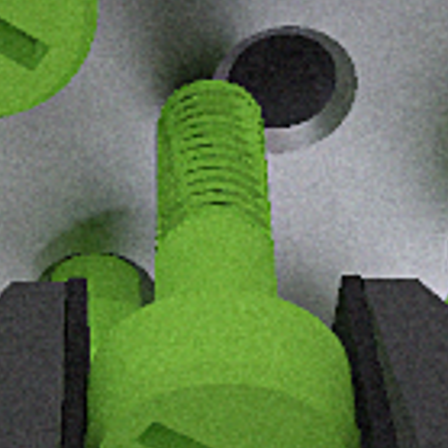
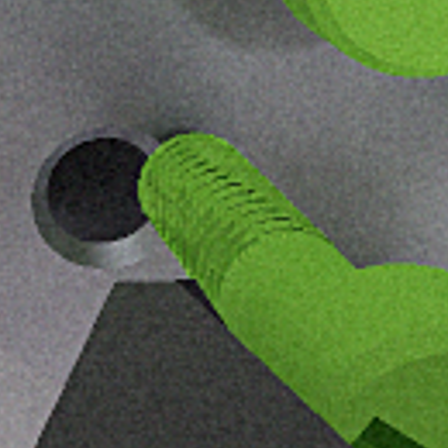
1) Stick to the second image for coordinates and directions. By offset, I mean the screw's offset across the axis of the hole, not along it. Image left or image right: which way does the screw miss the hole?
Image right
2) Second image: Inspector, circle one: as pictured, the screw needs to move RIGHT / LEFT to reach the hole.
Left
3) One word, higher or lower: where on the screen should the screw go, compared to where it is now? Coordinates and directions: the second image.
lower
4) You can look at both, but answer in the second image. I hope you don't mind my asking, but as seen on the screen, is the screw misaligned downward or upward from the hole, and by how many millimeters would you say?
Upward, 2.6 mm
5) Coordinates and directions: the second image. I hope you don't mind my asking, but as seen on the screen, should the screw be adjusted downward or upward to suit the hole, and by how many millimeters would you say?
Downward, 2.6 mm
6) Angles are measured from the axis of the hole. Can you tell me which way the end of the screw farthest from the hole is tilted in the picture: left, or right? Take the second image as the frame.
Right
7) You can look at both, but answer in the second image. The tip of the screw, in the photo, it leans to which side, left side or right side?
left
